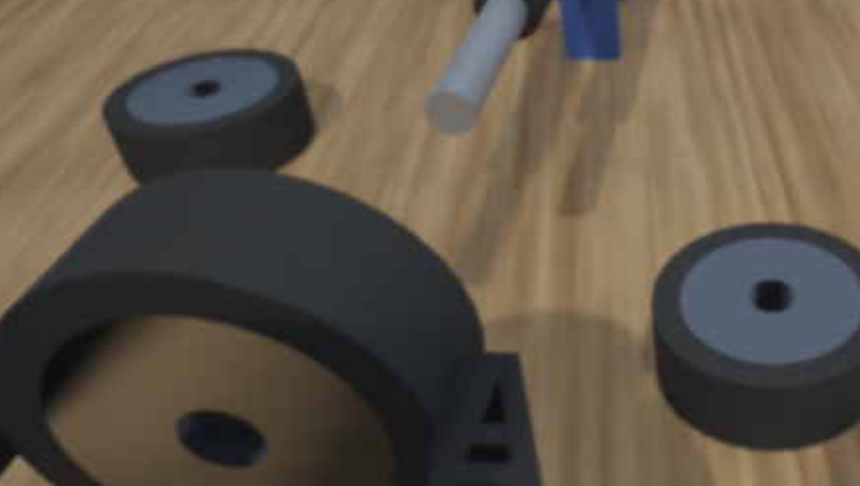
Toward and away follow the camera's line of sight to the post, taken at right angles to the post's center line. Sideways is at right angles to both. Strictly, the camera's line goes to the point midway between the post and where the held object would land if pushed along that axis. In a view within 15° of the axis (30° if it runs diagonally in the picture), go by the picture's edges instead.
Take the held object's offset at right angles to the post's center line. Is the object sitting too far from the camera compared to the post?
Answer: No
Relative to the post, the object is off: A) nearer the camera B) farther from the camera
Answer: A
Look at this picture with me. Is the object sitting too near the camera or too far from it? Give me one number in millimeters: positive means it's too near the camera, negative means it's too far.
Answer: +3 mm
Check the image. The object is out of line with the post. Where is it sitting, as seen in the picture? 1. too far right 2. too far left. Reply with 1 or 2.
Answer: 2
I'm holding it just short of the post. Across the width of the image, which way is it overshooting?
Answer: To the left.
